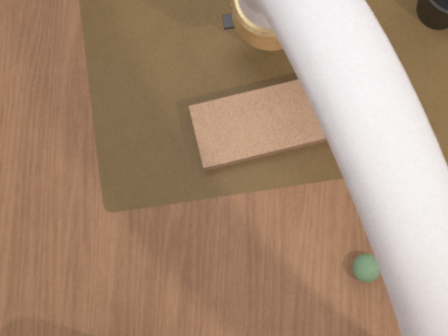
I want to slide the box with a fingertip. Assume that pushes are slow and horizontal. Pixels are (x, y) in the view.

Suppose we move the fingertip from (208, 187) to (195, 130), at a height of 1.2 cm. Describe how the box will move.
It slides, and turns clockwise by about 25° (seen from above).
